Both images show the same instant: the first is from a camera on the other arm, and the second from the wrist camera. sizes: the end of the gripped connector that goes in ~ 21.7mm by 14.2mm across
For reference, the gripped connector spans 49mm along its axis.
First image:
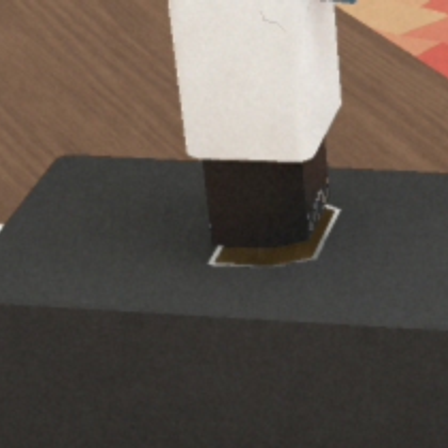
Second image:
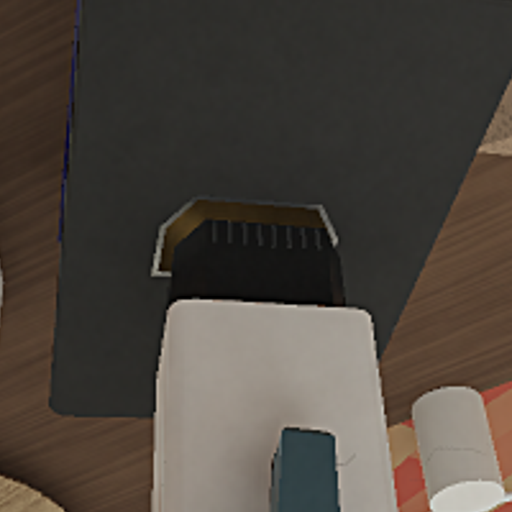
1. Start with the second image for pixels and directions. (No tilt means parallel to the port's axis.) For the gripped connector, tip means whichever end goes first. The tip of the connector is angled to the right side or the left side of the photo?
It is angled to the right side.
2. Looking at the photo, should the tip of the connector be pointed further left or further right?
It should be pointed further left.
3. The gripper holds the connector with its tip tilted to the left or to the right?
The tip is tilted to the right.
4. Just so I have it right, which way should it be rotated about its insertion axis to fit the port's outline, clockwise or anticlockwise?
Clockwise
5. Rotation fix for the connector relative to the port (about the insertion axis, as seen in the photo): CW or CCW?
CW
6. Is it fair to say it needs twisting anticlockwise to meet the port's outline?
No
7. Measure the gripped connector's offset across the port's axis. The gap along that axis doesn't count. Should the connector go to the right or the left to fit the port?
It should go to the left.
